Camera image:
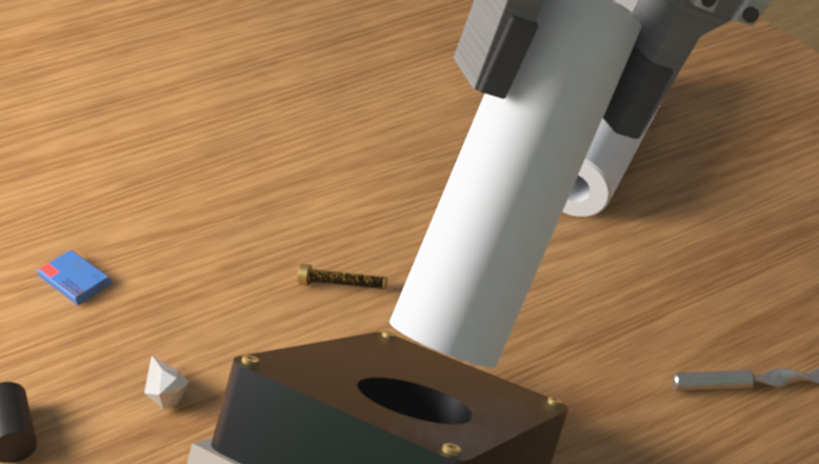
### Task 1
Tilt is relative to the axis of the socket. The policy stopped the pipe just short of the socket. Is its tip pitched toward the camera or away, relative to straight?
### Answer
Its tip is pitched toward the camera.
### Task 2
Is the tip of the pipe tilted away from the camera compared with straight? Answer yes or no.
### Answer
no
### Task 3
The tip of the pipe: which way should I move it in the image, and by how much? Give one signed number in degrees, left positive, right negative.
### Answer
-6°
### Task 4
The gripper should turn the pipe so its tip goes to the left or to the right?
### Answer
So the tip goes to the right.
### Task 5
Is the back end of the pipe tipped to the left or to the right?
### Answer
right
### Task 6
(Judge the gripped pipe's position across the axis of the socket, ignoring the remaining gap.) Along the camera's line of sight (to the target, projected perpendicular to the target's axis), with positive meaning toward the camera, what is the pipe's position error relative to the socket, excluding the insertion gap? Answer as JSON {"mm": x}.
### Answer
{"mm": 7}
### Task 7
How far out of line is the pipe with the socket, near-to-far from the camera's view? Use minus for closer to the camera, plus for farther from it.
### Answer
-7 mm
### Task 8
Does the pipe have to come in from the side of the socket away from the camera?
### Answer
No
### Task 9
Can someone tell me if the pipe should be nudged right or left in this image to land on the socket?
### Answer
It should be nudged left.
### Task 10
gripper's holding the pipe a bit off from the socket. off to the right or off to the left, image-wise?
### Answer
to the right
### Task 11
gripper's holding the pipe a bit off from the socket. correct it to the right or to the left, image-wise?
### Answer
to the left
